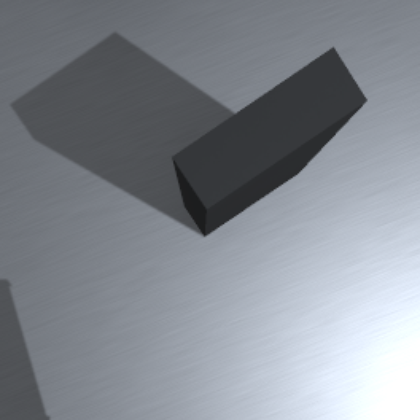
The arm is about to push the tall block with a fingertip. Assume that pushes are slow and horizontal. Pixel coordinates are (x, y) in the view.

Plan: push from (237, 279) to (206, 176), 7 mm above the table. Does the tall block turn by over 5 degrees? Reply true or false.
true
